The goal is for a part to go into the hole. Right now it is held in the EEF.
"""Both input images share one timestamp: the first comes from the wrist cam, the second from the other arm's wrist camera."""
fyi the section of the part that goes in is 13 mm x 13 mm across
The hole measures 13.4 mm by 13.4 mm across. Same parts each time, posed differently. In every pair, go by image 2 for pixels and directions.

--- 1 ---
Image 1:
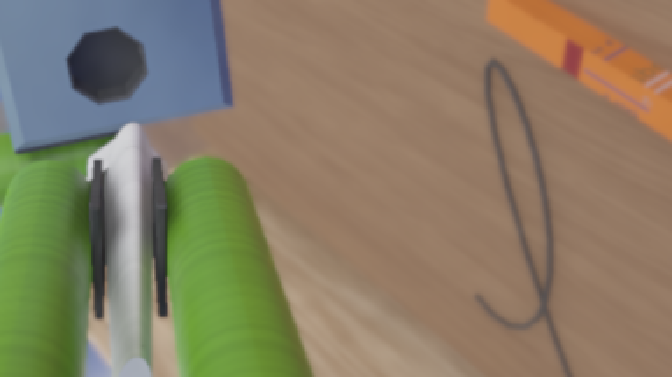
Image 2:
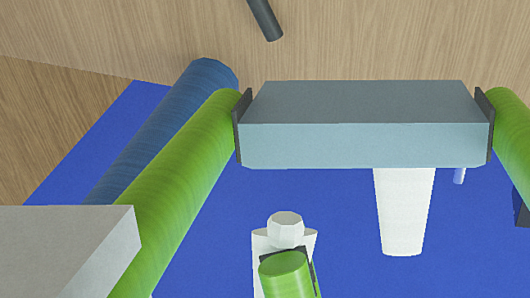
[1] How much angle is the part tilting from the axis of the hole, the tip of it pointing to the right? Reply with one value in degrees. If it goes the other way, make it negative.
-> 9
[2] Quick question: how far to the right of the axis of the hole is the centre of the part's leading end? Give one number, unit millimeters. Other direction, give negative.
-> -6.0
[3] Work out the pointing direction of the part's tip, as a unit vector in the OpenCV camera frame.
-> [0.13, -0.96, -0.24]

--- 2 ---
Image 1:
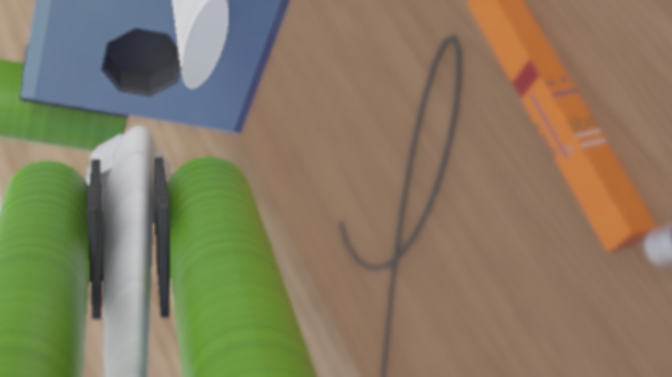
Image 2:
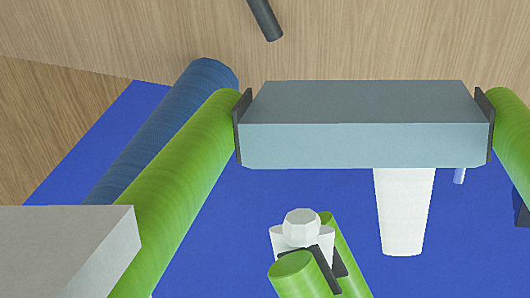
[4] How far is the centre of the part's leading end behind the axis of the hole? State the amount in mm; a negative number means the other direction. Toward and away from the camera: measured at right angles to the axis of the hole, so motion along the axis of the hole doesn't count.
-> -2.4
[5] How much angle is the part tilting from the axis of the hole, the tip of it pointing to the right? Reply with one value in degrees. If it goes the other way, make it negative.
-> 0
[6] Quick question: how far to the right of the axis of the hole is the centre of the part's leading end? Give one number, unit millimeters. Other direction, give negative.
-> -0.6
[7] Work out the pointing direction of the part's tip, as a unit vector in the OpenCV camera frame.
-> [0.00, -0.94, -0.35]

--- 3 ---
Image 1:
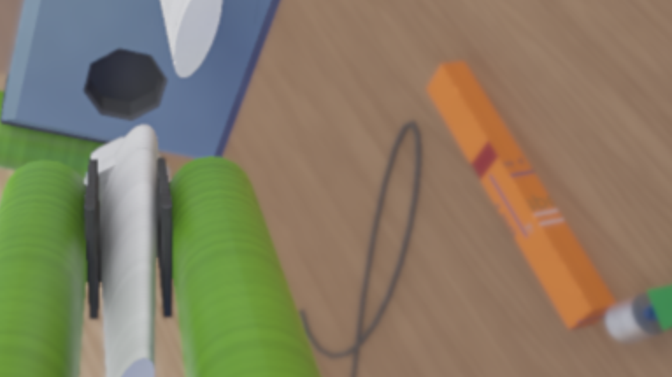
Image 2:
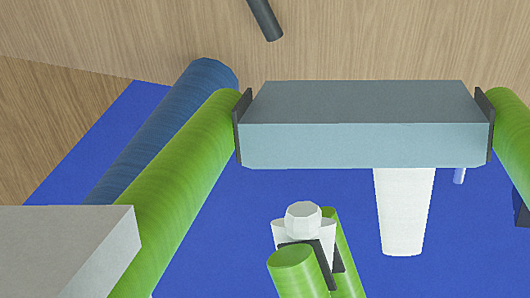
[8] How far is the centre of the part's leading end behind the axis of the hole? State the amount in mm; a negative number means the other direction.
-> -0.1
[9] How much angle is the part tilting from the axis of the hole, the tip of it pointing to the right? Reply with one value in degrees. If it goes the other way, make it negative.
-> 0
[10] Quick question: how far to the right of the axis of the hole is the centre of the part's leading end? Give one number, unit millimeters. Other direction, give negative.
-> 0.1
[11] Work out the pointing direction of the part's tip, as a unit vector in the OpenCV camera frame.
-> [0.00, -0.94, -0.35]

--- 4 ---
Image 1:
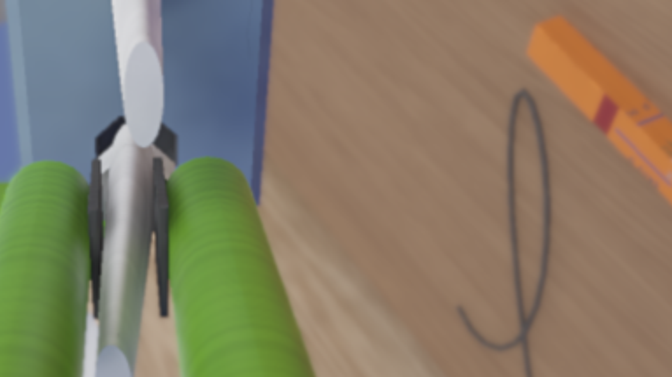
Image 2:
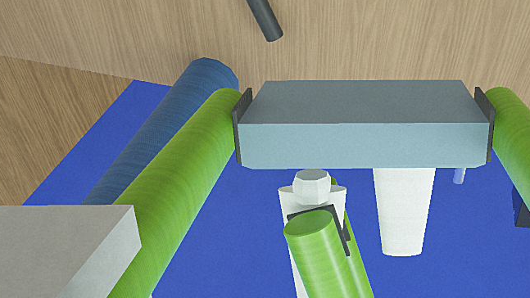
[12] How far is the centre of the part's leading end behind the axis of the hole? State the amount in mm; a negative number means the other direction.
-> -1.1
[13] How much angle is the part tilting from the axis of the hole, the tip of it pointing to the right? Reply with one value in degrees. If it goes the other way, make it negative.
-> 0
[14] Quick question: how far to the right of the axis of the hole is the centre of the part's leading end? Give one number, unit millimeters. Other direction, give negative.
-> 3.9
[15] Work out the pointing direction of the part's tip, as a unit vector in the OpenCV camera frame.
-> [-0.01, -0.96, -0.27]

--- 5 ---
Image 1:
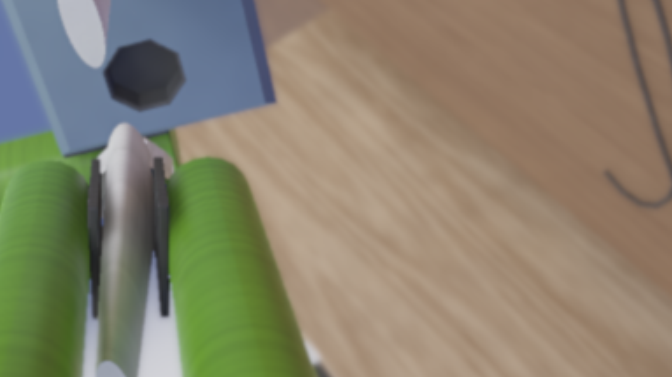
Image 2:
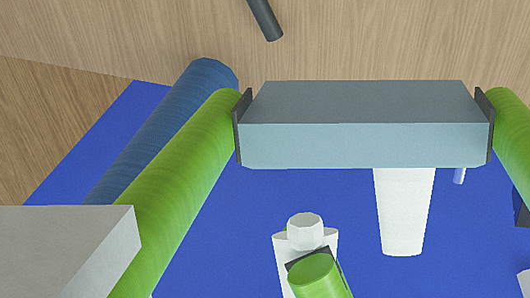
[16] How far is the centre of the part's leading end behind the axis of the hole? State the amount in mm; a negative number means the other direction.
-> -2.3
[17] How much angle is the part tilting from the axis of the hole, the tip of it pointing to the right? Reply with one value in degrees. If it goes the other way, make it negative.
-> 0
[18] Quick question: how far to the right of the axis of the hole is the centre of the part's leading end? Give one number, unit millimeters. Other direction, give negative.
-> 0.6
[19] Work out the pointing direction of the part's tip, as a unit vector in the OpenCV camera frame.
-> [-0.01, -0.96, -0.28]
